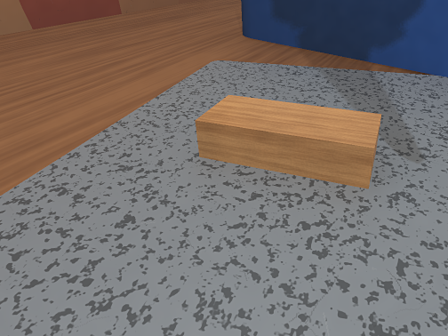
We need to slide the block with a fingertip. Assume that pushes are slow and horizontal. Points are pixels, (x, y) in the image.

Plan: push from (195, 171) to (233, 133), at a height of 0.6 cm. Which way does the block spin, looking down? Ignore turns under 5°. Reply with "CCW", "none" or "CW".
CW
